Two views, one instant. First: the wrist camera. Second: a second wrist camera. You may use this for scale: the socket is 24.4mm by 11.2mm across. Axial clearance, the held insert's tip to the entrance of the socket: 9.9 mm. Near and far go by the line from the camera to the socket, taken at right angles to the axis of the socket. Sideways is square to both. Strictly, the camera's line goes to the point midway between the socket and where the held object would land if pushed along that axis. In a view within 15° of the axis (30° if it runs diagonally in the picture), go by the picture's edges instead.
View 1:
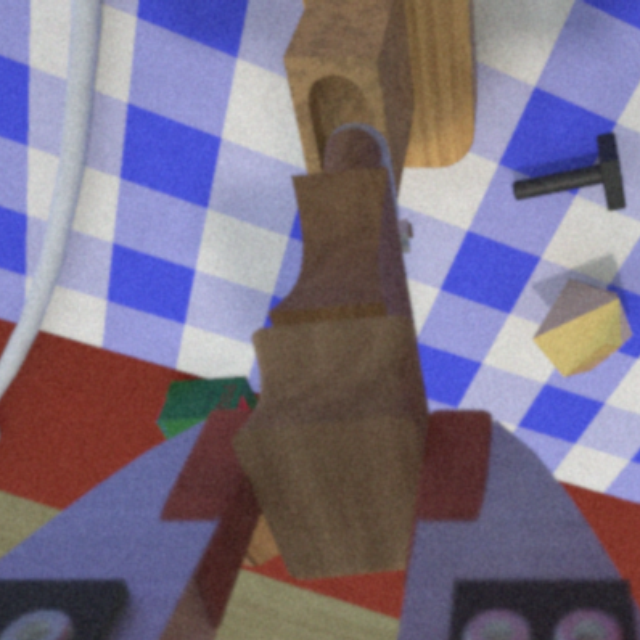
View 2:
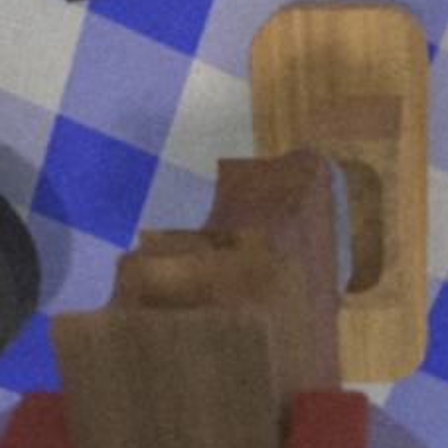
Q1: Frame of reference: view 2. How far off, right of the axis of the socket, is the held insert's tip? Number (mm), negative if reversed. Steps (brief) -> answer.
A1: Tip at (317, 225), socket at (351, 228)
Gap along the axis ≈ 9.9 mm
Pushed straight in, it lands at (322, 209)
Its miss has a component of 33.0 px left
Scale that way ≈ 5.77 px/mm
Offset = 33.0 / 5.77 = 5.7 mm
=> -5.7

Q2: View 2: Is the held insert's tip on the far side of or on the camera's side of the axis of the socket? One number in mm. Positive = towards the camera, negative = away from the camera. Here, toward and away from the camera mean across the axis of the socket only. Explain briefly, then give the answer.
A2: View 2: tip at (317, 225), socket at (351, 228)
View 1: tip at (365, 180), socket at (343, 137)
Let g be the gap along the axis, d the offset away from view 2's camera, and s the offset to the right in view 2
s ≈ -5.7 mm
In view 2 it looks 0.6 mm out along the axis: 0.29 g + 0.96 d + 0.05 s = 0.6
In view 1 it looks 5.9 mm out along the axis: 0.5 g - 0.85 d + 0.14 s = 5.9
Solving: g = 9.9 mm, d = -2.1 mm
=> 2.1

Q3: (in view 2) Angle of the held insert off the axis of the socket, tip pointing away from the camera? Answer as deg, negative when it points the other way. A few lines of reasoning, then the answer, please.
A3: Tip at (317, 225)
50 mm back along its center line: (244, 344)
If it were straight, that would be at (284, 341)
The difference has a component of 12.0 px away from the camera
At about 7.49 px/mm, that's 12.0 / 7.49 = 1.6 mm
Its rear end leans asin(1.6 / 50) = 2° that way, so its tip points towards the camera
=> -2

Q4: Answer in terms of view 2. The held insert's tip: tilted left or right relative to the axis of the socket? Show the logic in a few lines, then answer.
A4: Tip at (317, 225)
50 mm back along its center line: (244, 344)
If it were straight, that would be at (284, 341)
The difference has a component of 38.8 px left
At about 8.26 px/mm, that's 38.8 / 8.26 = 4.7 mm
Its rear end leans asin(4.7 / 50) = 5° that way, so its tip points right
=> Right

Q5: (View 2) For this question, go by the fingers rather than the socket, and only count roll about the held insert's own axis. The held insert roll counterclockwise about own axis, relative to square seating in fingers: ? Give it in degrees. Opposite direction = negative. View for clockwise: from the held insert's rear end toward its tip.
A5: 2

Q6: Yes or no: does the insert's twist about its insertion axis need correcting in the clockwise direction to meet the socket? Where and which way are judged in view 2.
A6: Yes

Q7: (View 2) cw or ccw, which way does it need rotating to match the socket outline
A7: cw
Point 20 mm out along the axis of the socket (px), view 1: (327, 193)
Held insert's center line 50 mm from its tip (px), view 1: (355, 357)
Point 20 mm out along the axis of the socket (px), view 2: (345, 264)
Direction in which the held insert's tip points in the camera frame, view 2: [0.10, -0.46, 0.88]
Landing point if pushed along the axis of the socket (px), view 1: (371, 153)

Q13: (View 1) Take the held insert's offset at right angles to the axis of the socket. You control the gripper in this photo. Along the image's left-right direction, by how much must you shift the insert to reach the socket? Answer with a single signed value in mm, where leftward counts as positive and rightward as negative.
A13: +5.9 mm

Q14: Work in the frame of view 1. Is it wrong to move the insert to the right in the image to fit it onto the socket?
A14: Yes
